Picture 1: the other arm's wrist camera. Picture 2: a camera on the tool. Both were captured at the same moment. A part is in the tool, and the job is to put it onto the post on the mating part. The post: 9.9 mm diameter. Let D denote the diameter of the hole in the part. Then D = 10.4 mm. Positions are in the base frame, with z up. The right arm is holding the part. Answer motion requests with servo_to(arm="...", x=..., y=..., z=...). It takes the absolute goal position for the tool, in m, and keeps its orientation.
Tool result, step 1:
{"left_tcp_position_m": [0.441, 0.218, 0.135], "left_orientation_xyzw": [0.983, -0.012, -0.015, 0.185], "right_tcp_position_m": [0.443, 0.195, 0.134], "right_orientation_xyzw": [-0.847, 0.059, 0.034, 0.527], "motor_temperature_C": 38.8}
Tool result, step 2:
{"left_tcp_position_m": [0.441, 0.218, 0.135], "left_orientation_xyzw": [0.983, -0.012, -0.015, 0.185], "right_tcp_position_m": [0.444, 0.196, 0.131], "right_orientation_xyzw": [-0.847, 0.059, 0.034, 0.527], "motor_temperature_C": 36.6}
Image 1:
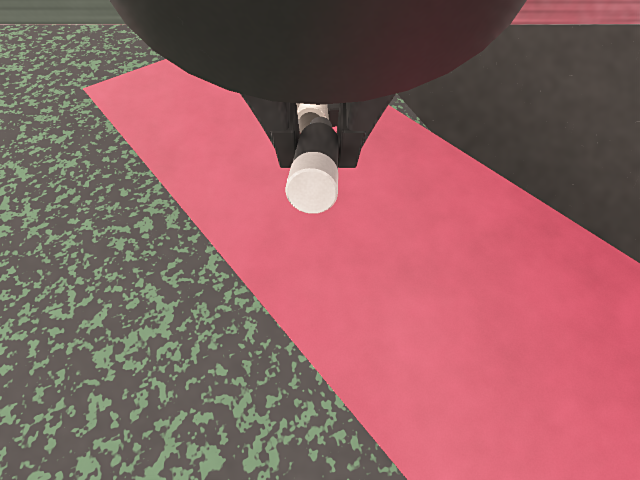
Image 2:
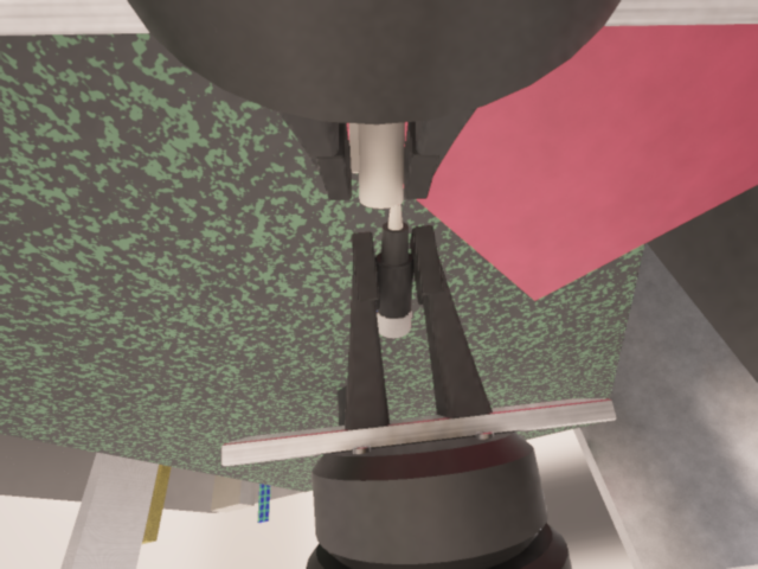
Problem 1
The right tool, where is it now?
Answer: [0.444, 0.196, 0.131]

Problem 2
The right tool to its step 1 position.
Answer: servo_to(arm="right", x=0.443, y=0.195, z=0.134)

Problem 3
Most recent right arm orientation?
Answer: [-0.847, 0.059, 0.034, 0.527]

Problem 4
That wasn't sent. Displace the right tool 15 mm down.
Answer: servo_to(arm="right", x=0.444, y=0.196, z=0.116)
